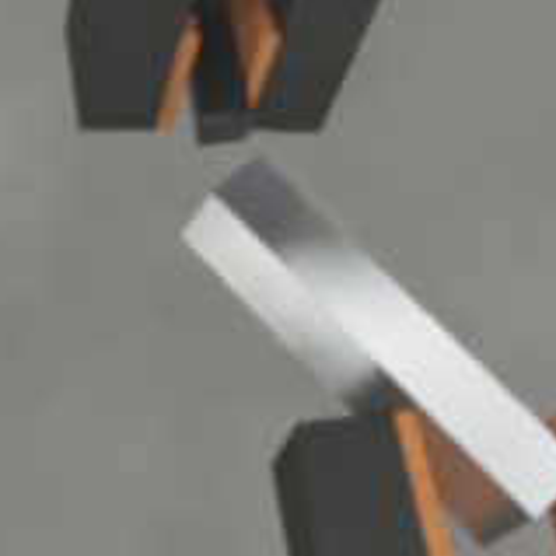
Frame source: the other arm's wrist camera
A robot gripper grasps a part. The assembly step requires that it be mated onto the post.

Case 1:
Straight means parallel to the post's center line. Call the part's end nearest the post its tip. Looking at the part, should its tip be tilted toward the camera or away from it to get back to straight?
away
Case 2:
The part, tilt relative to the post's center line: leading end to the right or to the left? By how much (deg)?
32° left
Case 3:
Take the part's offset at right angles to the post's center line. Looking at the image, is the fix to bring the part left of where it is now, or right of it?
The fix is to bring it right.
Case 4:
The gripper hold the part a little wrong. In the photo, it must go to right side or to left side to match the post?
Right side
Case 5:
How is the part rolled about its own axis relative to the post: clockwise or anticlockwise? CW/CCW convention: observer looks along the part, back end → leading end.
clockwise
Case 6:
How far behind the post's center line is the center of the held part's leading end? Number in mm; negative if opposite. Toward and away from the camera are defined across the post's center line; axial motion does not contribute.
3
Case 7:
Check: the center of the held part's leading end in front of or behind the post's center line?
behind
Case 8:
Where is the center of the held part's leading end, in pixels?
(226, 196)
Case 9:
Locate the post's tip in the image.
(225, 132)
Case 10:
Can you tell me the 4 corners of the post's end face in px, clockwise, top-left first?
(204, 124), (249, 118), (245, 141), (201, 147)
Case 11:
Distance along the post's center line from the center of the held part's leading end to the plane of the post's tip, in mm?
7 mm
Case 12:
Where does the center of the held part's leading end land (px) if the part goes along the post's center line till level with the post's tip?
(216, 147)
